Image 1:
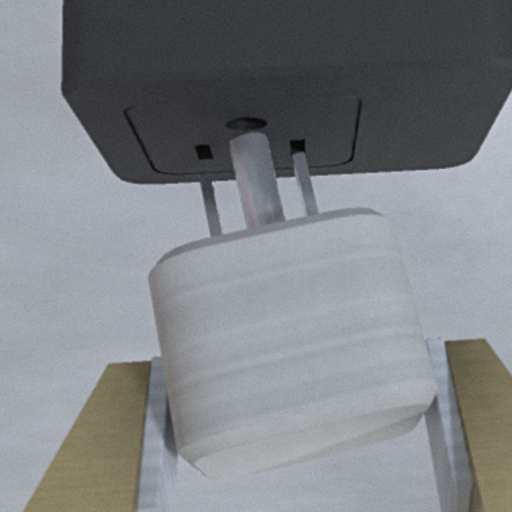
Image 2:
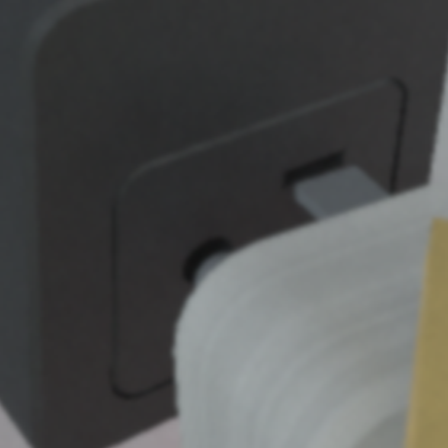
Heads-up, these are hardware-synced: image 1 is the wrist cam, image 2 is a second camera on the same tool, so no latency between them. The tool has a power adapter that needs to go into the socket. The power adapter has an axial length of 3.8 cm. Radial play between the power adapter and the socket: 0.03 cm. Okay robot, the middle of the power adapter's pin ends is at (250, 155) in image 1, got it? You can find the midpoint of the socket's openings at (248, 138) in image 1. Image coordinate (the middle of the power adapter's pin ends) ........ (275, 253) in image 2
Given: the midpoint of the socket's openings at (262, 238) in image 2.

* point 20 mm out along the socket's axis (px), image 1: (255, 290)
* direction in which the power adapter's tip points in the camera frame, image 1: [-0.24, -0.90, 0.37]
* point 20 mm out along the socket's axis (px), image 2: (390, 373)
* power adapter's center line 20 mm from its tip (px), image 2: (389, 370)
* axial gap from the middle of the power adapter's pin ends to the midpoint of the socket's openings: 2 mm
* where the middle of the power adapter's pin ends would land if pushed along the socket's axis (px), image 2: (261, 238)
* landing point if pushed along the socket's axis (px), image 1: (249, 137)
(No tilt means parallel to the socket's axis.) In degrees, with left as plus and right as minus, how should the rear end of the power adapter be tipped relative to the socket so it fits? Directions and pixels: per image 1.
+9°
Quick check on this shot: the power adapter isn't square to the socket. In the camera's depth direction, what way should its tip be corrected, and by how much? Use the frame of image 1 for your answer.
Toward the camera, 6°
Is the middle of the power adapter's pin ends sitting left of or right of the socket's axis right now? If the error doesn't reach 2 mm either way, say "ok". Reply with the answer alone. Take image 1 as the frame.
ok
